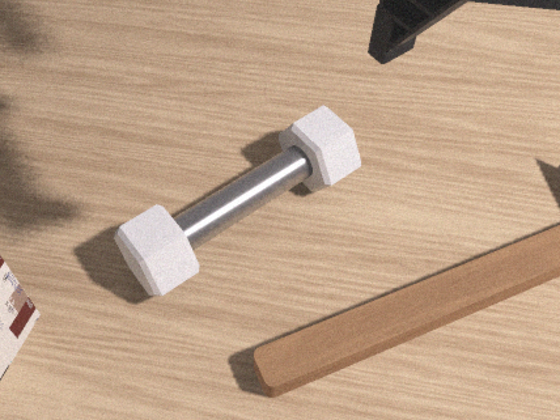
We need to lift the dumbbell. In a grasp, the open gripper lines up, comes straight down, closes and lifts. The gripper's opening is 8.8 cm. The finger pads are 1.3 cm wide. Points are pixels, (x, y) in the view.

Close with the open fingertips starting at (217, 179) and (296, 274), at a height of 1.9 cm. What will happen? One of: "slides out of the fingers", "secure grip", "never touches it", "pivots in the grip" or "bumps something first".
secure grip
